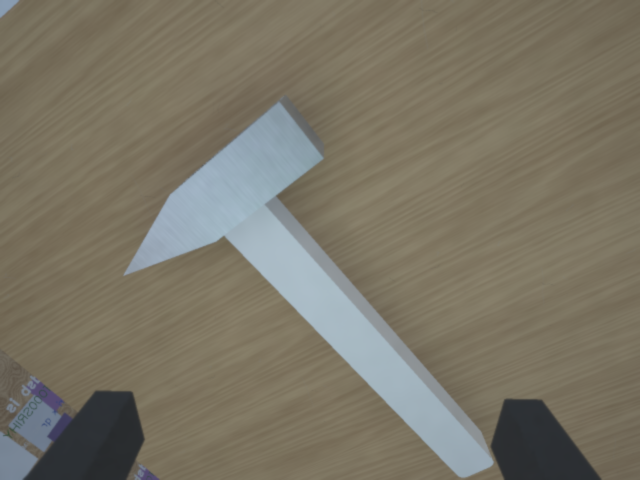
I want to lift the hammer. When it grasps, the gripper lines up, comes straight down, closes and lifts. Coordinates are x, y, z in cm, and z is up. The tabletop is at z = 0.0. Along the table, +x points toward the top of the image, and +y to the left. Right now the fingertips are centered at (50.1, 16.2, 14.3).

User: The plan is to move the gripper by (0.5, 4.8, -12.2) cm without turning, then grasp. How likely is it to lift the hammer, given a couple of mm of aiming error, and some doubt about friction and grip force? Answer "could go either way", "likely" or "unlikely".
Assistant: could go either way

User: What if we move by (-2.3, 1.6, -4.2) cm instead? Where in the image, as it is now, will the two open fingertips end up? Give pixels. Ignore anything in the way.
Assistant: (157, 363) and (393, 368)

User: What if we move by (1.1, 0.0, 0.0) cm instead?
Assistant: (129, 381) and (506, 388)

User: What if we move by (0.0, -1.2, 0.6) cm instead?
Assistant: (179, 442) and (561, 450)

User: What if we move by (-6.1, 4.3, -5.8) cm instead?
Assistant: (125, 402) and (317, 406)

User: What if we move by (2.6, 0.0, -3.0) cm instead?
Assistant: (167, 257) and (471, 263)

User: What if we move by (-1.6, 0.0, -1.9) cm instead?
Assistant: (177, 400) and (460, 405)
